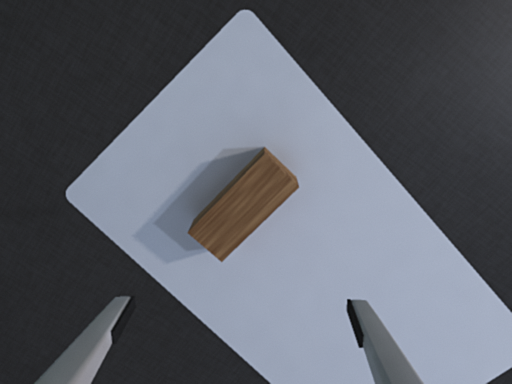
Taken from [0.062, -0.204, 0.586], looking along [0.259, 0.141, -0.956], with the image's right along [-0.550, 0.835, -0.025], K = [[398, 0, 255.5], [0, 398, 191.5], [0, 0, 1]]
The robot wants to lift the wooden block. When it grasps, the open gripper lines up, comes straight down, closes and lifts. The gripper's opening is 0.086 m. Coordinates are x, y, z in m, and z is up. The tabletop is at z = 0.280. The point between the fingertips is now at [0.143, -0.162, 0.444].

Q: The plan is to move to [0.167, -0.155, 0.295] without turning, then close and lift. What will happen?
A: It's held firmly, and lifts cleanly.
